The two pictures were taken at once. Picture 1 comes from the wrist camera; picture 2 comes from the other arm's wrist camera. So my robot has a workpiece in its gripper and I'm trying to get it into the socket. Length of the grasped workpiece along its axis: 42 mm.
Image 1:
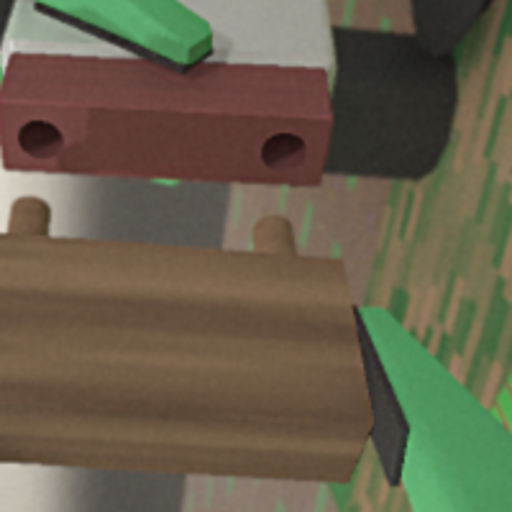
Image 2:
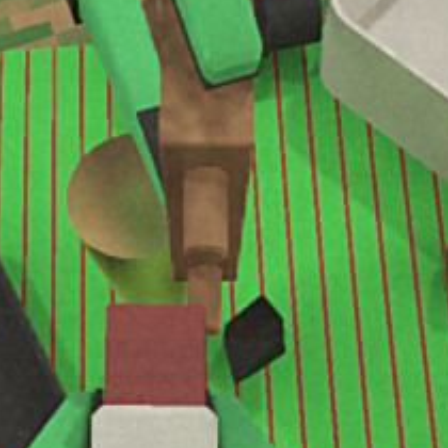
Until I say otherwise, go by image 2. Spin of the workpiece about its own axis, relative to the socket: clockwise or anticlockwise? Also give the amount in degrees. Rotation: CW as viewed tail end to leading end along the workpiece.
4 degrees clockwise
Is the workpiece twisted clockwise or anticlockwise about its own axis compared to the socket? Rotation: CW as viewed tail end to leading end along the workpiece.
clockwise
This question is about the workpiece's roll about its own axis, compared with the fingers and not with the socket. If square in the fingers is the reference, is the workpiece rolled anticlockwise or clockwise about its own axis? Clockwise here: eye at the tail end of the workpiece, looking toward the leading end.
clockwise
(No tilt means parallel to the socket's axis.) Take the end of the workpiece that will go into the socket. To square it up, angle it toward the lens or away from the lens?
Away from the lens
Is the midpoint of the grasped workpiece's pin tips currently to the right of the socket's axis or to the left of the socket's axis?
right
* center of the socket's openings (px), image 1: [161, 146]
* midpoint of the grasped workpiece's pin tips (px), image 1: [152, 218]
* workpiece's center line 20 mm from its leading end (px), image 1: [151, 313]
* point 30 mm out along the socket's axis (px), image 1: [150, 283]
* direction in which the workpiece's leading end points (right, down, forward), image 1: [0.00, -0.73, 0.69]
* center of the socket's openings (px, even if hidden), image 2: [153, 344]
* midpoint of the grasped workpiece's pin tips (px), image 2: [205, 300]
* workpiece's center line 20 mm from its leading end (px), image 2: [205, 183]
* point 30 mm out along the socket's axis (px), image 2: [154, 164]
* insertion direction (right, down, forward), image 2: [-0.01, 0.99, -0.11]
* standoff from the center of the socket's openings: 7.1 mm
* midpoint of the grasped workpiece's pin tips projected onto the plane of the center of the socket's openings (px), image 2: [205, 344]
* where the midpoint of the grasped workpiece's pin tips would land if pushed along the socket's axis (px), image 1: [155, 189]
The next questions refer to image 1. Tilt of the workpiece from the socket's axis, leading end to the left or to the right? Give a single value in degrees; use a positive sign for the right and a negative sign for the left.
-3
